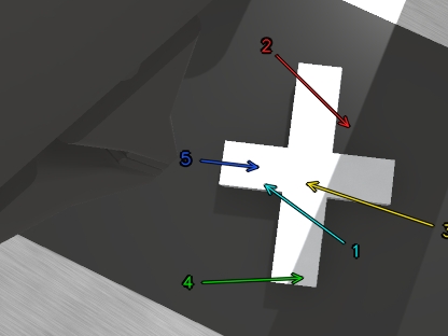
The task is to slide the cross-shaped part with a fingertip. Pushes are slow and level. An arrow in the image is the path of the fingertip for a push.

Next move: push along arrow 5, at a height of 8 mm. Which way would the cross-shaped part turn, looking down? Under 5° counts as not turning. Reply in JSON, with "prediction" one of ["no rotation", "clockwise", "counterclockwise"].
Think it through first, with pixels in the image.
The push goes from (201, 160) to (256, 167).
In the image, it goes mostly right.
The center of mass is at (307, 173).
The push's line passes through the center of mass.
Pushing right, through the center of mass, slides it with almost no turn.
Answer: {"prediction": "no rotation"}
